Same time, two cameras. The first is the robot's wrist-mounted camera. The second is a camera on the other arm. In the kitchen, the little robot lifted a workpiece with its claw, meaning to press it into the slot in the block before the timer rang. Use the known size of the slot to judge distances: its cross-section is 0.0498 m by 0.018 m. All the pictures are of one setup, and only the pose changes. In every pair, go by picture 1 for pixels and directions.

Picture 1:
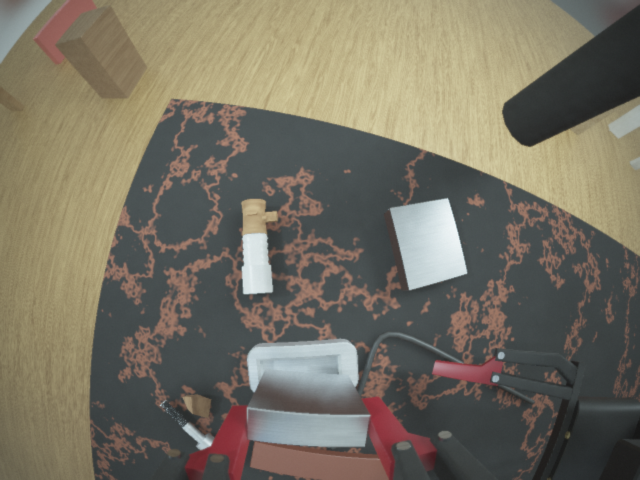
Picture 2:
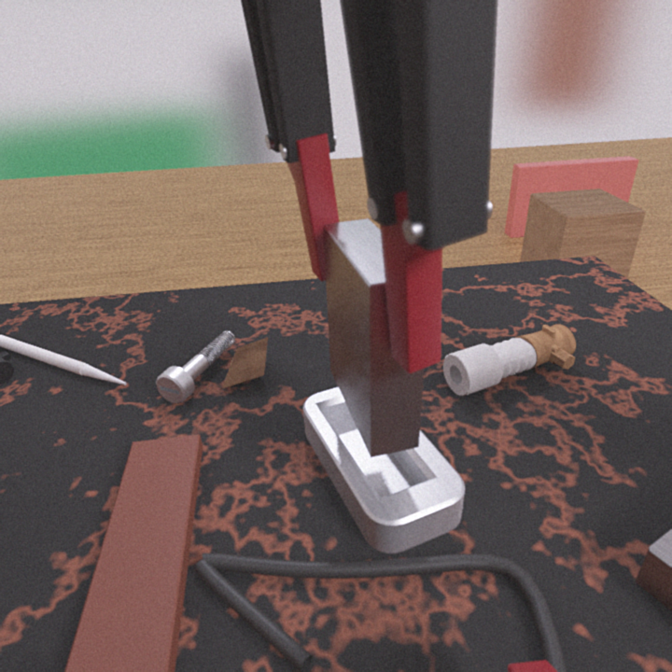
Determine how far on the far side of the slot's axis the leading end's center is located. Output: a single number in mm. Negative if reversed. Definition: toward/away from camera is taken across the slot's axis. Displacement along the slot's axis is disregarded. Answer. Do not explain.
1.5
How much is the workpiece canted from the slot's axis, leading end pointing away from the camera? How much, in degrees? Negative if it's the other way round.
0
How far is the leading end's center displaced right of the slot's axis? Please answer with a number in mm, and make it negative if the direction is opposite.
3.8

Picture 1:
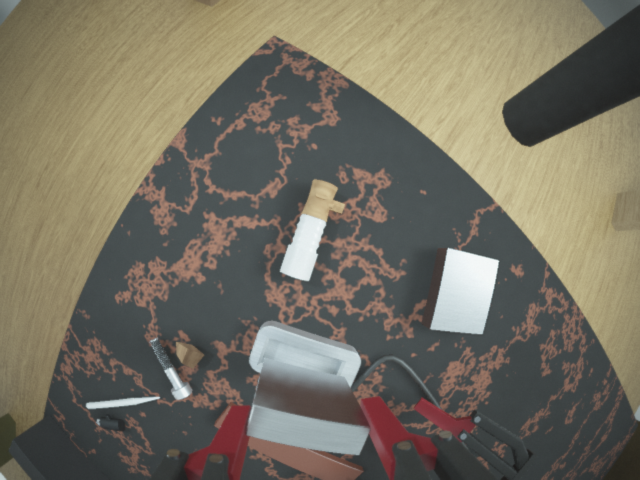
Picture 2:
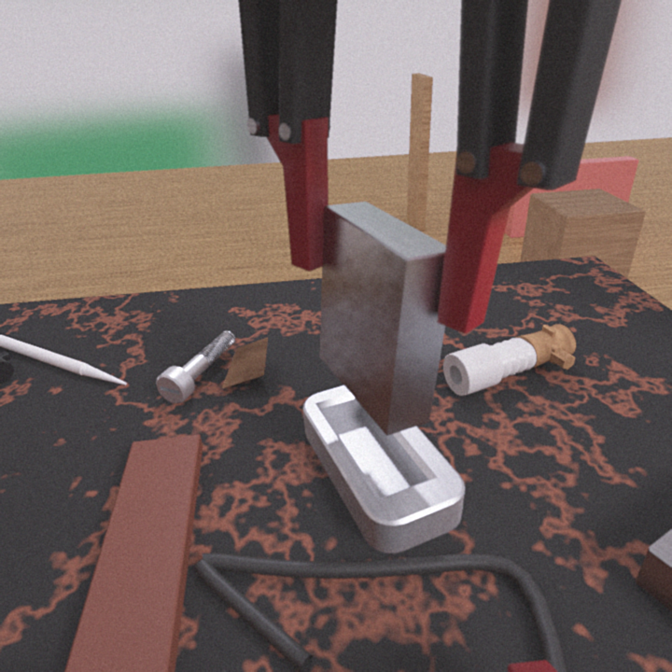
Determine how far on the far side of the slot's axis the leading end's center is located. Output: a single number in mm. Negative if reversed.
0.0
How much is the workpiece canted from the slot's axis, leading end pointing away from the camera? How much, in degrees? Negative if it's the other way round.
4
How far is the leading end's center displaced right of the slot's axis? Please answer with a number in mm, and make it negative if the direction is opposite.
-0.2
